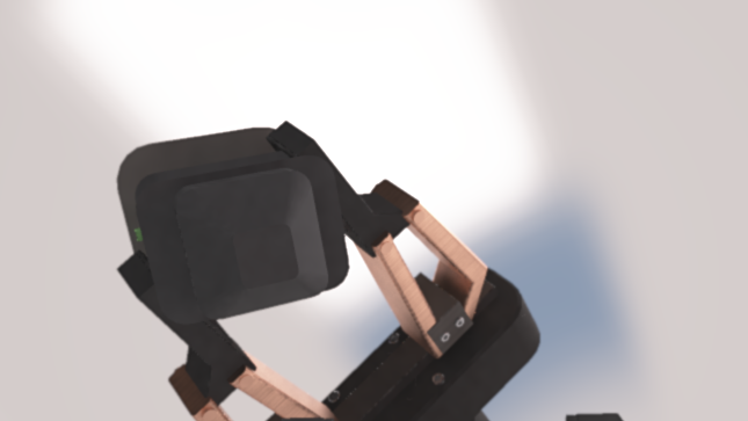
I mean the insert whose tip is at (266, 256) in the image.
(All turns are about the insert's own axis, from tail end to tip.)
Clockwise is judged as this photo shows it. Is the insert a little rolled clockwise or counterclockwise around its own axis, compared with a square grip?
Clockwise
